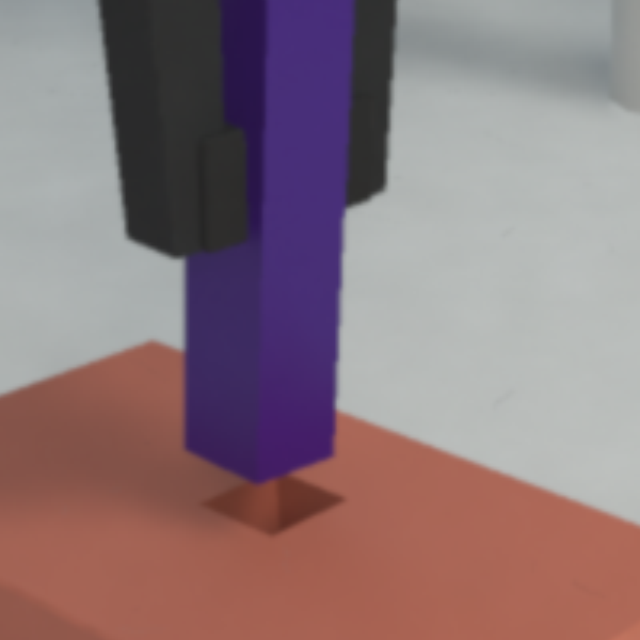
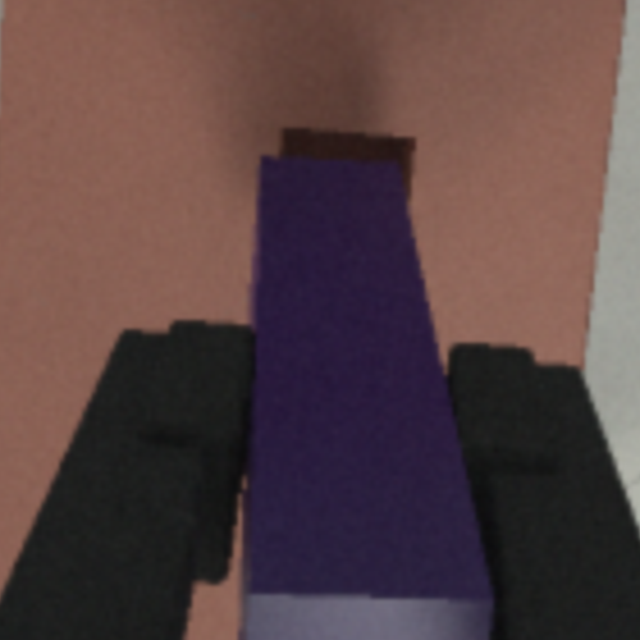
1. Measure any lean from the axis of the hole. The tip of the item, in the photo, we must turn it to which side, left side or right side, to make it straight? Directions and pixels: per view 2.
right

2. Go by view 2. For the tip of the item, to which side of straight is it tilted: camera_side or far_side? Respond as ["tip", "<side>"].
["tip", "camera_side"]

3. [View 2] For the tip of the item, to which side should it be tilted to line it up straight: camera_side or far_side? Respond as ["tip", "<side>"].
["tip", "far_side"]

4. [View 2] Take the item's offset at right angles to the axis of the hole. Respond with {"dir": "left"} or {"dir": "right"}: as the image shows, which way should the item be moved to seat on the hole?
{"dir": "right"}
